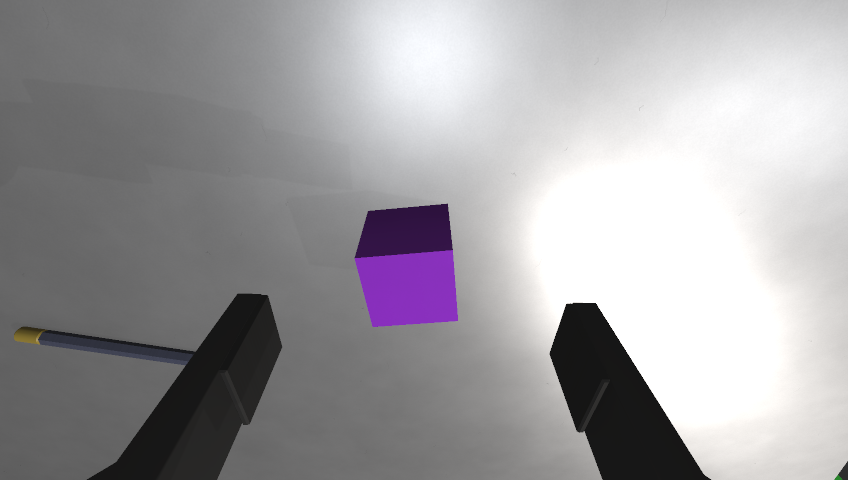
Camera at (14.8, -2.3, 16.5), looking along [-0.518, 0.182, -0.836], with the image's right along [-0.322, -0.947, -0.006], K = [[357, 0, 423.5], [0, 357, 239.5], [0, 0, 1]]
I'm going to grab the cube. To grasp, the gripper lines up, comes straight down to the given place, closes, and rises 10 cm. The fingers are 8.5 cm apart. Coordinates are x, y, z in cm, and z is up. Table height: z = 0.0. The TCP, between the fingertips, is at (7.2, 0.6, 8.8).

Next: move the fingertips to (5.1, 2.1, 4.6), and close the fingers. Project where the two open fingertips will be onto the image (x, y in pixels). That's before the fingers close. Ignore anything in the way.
(307, 291) and (499, 297)

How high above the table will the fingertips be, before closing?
4.6 cm

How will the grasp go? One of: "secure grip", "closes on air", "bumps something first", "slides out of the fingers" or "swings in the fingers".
closes on air

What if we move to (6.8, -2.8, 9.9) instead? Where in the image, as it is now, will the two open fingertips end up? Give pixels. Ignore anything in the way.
(380, 335) and (697, 343)

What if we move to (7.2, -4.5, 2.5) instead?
(432, 184) and (631, 190)

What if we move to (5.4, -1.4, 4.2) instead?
(378, 260) and (576, 265)

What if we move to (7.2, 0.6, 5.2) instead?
(309, 251) and (528, 257)

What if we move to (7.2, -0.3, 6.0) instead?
(323, 259) and (556, 266)

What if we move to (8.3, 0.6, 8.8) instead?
(255, 296) and (551, 304)

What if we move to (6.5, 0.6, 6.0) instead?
(313, 280) and (536, 286)

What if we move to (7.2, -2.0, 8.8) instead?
(355, 301) and (648, 309)
